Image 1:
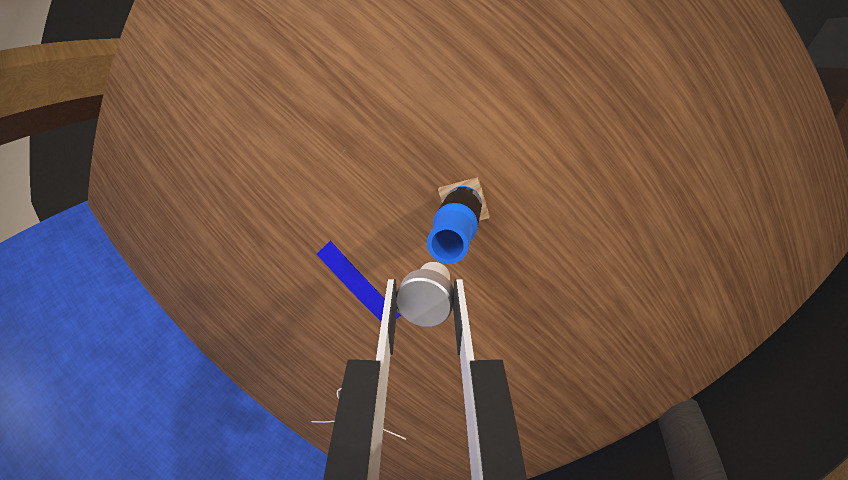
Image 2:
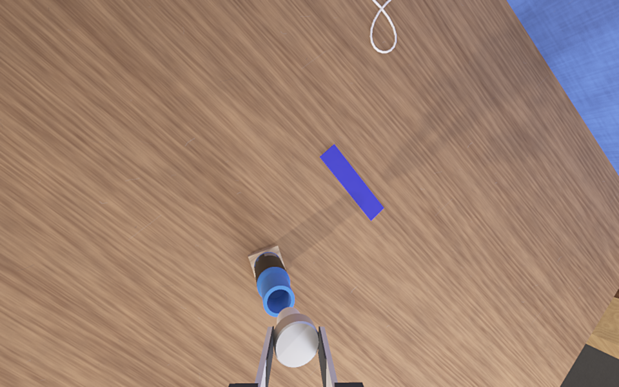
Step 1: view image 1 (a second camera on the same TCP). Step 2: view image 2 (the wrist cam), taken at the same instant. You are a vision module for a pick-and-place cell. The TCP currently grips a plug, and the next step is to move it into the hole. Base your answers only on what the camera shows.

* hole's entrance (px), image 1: (447, 244)
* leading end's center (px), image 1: (434, 275)
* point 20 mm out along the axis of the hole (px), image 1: (442, 256)
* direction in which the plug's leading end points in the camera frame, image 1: [0.21, -0.39, 0.90]
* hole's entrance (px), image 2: (279, 301)
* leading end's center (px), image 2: (288, 318)
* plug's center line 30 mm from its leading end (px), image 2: (297, 343)
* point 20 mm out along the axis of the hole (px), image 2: (282, 312)
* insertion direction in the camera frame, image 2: [-0.25, -0.03, 0.97]
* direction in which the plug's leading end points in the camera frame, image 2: [-0.25, -0.03, 0.97]
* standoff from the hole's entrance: 38.3 mm
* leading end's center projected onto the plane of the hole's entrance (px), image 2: (281, 296)
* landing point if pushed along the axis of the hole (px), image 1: (444, 250)

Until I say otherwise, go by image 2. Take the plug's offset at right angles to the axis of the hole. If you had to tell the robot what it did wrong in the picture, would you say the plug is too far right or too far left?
I'd say it's too far right.

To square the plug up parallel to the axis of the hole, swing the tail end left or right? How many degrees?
0.0°

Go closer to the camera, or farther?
Farther.

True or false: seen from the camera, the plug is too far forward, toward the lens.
True
